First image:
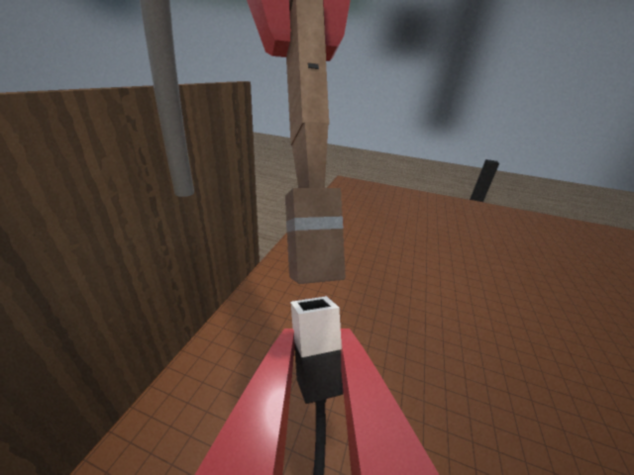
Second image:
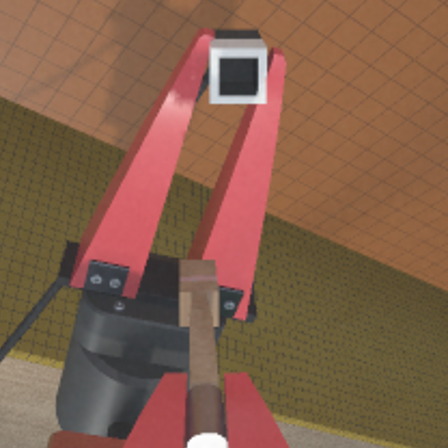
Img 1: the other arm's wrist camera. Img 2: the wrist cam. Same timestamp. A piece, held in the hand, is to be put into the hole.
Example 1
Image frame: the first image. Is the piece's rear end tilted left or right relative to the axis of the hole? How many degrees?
1 degree right

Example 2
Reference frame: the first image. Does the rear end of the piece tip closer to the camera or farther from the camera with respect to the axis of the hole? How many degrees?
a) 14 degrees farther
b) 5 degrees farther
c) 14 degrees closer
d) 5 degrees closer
b

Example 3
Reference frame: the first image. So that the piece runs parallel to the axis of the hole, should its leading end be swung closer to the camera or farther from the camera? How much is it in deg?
5 degrees farther

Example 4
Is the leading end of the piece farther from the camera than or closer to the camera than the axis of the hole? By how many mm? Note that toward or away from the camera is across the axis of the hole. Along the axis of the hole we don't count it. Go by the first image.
61.1 mm closer

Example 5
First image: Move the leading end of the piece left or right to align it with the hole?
Left
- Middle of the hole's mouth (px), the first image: [313, 304]
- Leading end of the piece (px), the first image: [315, 279]
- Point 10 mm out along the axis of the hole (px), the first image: [312, 283]
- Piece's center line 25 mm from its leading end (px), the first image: [310, 179]
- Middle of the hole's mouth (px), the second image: [238, 76]
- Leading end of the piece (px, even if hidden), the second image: [197, 274]
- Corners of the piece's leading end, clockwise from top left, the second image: [180, 260], [214, 259], [214, 289], [181, 290]
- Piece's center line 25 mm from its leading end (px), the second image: [199, 315]
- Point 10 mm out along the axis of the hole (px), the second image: [240, 84]
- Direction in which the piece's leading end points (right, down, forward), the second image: [-0.05, -0.27, 0.96]
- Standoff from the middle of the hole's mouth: 26.7 mm
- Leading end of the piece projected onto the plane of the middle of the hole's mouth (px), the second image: [198, 235]
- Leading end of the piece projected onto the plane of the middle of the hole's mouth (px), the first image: [322, 380]
